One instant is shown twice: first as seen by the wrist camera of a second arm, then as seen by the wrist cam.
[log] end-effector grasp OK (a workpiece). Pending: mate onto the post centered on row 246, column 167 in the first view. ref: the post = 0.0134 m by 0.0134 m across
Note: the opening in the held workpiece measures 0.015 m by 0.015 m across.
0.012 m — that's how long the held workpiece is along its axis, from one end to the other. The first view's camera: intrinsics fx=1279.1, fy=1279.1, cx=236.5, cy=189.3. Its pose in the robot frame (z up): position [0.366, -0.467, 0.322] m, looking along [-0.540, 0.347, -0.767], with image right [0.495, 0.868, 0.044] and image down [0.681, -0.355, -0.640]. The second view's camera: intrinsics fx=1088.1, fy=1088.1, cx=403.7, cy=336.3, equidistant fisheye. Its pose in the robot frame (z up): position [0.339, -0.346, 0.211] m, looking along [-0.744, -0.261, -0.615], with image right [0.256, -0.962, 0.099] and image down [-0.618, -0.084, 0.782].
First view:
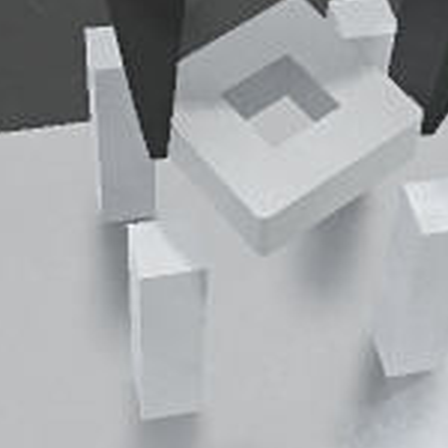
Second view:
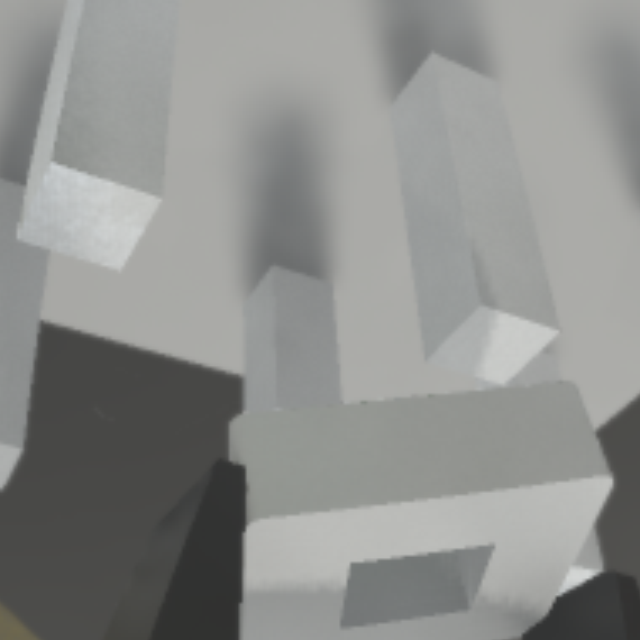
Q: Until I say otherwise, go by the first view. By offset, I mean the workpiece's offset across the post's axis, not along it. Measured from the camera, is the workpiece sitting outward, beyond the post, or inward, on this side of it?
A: Outward
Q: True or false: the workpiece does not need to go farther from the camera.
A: True
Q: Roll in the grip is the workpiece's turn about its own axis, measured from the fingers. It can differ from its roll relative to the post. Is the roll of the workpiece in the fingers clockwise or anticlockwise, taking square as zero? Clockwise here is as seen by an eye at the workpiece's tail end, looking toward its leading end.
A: anticlockwise
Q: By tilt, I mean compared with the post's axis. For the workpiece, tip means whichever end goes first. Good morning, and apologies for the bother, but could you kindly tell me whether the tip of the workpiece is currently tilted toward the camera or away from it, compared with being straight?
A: Away
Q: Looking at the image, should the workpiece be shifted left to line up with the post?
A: Yes
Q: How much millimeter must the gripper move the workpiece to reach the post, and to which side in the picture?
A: 20.0 mm to the left
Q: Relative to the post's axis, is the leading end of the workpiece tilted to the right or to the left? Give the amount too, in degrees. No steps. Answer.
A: right, 4°
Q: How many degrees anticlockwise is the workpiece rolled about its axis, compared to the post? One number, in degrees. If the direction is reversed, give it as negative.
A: 24
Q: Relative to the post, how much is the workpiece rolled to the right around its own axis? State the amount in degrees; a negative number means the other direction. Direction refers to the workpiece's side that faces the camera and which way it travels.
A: 24
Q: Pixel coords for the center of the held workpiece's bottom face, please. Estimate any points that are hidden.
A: [279, 141]
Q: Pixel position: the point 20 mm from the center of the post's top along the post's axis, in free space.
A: [167, 180]
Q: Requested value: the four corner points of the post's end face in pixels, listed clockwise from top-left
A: [127, 224], [194, 215], [207, 268], [139, 278]
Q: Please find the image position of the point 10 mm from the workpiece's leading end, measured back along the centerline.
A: [280, 107]
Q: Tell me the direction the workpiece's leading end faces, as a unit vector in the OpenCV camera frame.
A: [0.02, 0.56, 0.83]
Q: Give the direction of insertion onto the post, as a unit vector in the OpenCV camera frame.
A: [-0.04, 0.64, 0.77]
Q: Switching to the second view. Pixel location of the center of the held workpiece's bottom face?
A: [390, 493]
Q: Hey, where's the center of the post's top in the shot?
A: [492, 346]
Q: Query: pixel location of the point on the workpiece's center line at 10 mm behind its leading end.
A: [410, 572]
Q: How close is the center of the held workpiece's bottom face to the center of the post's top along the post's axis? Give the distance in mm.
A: 28.2 mm
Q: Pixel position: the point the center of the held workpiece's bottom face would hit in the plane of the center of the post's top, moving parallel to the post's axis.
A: [370, 298]
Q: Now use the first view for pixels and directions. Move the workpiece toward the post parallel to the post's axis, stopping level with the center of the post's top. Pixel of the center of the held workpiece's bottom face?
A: [269, 237]
